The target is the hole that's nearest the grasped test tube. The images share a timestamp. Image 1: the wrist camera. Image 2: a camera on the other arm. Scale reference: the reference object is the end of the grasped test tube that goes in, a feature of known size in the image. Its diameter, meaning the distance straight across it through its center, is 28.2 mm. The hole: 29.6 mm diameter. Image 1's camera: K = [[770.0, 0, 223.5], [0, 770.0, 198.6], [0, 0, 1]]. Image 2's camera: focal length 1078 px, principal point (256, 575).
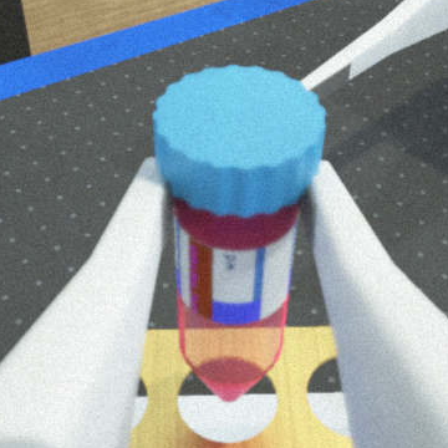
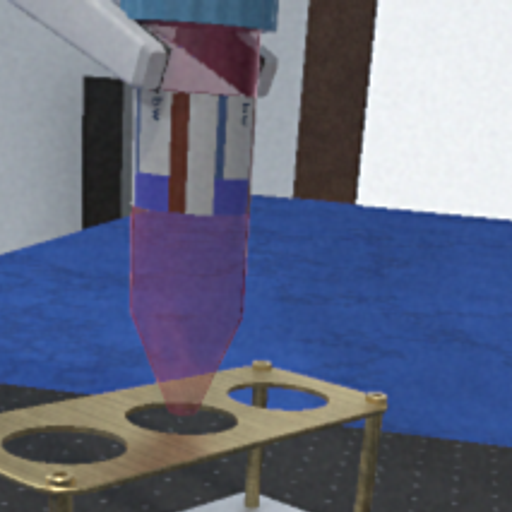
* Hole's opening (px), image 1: (227, 396)
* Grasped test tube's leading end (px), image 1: (228, 392)
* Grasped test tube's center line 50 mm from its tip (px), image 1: (233, 280)
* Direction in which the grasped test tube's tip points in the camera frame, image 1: [-0.02, 0.73, 0.68]
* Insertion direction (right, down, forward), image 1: [-0.01, 0.73, 0.68]
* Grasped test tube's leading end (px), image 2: (182, 411)
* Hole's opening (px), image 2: (181, 417)
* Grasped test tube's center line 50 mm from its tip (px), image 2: (190, 209)
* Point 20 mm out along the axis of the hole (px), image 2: (185, 340)
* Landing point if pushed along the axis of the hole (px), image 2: (182, 418)
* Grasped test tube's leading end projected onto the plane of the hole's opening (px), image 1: (228, 395)
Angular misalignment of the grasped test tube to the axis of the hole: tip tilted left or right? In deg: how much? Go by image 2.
Right, 0.3°
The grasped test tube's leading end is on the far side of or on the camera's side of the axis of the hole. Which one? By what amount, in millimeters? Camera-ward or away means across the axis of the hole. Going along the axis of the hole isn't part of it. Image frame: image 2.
Camera's side, 0.5 mm
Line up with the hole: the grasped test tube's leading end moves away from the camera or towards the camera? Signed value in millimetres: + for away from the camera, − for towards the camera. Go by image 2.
0.5
